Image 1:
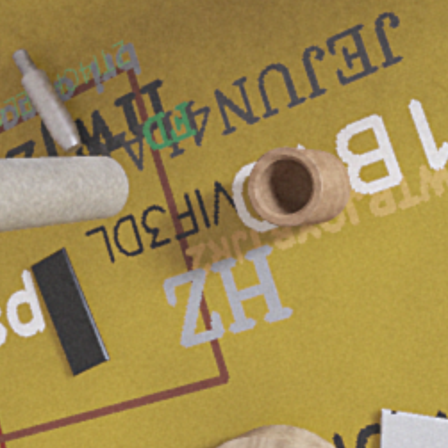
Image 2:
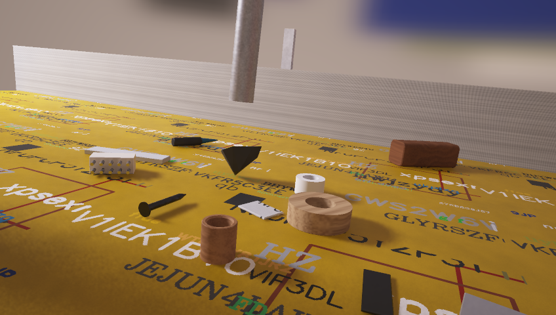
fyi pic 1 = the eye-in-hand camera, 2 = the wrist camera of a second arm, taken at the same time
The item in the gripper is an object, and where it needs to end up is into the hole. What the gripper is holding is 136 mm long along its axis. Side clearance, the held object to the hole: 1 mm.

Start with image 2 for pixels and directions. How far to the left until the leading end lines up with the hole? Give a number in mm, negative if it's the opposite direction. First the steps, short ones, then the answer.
Leading end at (241, 101), hole at (219, 221)
Gap along the axis ≈ 73.4 mm
Pushed straight in, it lands at (232, 227)
Its miss has a component of 13.1 px to the right
Scale that way ≈ 1.69 px/mm
Offset = 13.1 / 1.69 = 7.8 mm
Final answer: +7.8

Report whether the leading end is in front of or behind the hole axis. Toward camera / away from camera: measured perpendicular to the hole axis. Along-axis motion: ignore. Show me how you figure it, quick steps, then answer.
Image 2: leading end at (241, 101), hole at (219, 221)
Image 1: leading end at (101, 187), hole at (283, 186)
Let g be the gap along the axis, d the offset away from image 2's camera, and s the offset to the right in image 2
s ≈ 7.7 mm
In image 2 it looks 63.7 mm out along the axis: 0.91 g + 0.4 d - 0.01 s = 63.7
In image 1 it looks 37.9 mm out along the axis: 0.37 g - 0.7 d + 0.61 s = 37.9
Solving: g = 73.8 mm, d = -8.4 mm
Final answer: In front

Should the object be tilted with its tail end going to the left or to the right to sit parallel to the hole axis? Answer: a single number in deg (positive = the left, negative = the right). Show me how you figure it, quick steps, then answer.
Leading end at (241, 101)
50 mm back along its center line: (250, 3)
If it were straight, that would be at (247, 2)
The difference has a component of 3.4 px to the right
At about 1.98 px/mm, that's 3.4 / 1.98 = 1.7 mm
Its tail end leans asin(1.7 / 50) = 2° that way, so its leading end points to the left
Final answer: +2

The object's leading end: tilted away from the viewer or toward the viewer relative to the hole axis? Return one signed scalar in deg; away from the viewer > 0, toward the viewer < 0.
-2
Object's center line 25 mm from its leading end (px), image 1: (29, 193)
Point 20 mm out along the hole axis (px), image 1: (253, 186)
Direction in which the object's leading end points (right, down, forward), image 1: [0.54, -0.06, 0.84]
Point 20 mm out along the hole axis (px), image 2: (221, 189)
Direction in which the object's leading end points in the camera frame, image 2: [-0.12, 0.97, 0.19]
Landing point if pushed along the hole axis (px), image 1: (245, 188)

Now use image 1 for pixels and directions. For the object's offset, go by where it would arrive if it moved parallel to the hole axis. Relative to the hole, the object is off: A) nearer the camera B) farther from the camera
B
